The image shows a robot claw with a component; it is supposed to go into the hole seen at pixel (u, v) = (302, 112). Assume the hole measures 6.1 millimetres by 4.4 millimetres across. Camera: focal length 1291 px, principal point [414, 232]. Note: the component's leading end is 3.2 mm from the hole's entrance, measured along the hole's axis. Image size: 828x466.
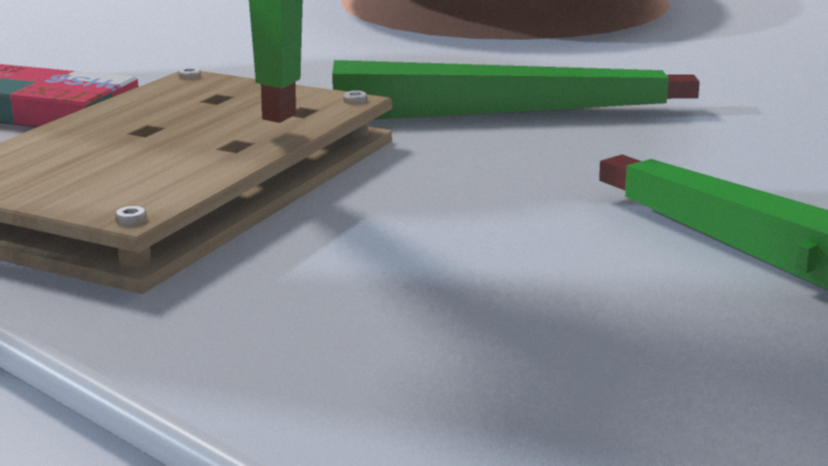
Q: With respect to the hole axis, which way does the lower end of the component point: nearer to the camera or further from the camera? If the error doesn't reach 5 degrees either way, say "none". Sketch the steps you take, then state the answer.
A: If it were straight, the component would be seen about 73° from end-on
It's seen about 70° from end-on
Its rear end leans 73 - 70 = 3° nearer to the camera, so its lower end points further from the camera
=> none
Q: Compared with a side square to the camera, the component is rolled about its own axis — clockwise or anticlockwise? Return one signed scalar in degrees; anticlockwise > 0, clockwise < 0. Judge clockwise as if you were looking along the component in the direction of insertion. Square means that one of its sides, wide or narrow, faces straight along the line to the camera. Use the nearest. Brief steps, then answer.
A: Across its lower end, its midline runs from [270, 115] to [288, 119]
Square to the camera, that would run from [268, 117] to [289, 117]
So it's rolled about 34° clockwise
=> -34
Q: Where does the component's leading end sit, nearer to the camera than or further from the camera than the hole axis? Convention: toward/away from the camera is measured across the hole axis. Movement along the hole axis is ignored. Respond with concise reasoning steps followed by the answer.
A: Lower end at [279, 117], hole at [302, 112]
Gap along the axis ≈ 3.2 mm
Pushed straight in, it lands at [280, 133]
Its miss has a component of 20.3 px nearer to the camera
Scale that way ≈ 1.56 px/mm
Offset = 20.3 / 1.56 = 13.0 mm
=> nearer
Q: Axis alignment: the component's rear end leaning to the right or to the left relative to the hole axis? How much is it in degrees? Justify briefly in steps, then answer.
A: Lower end at [279, 117]
20 mm back along its center line: [276, 13]
If it were straight, that would be at [274, 12]
The difference has a component of 2.1 px to the right
At about 5.5 px/mm, that's 2.1 / 5.5 = 0.4 mm
Its rear end leans asin(0.4 / 20) = 1° that way, so its lower end points to the left
=> right, 1 degree
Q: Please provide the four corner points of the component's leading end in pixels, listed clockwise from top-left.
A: [261, 119], [278, 111], [296, 114], [279, 123]
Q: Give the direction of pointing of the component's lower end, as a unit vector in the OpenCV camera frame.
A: [-0.02, 0.91, 0.42]
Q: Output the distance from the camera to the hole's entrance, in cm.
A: 25.9 cm
